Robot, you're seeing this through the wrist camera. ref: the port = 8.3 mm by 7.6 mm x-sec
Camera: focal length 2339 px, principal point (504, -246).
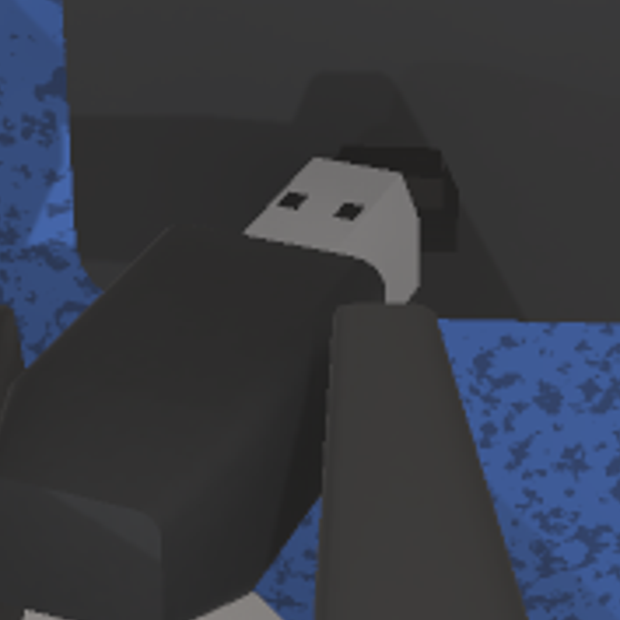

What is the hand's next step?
Swing the held plug's back end 19.8° right and 5.9° away from the camera, pivoting on its leading end. Move the held plug 1.8 mm right. Then push it straight in.
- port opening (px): (389, 199)
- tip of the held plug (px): (358, 217)
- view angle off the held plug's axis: 35.8°
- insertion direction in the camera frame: [0.00, -0.42, 0.91]
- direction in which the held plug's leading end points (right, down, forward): [0.33, -0.28, 0.90]
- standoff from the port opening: 1.5 mm
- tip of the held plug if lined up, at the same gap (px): (388, 214)
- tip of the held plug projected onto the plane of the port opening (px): (360, 203)
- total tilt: 20.6°
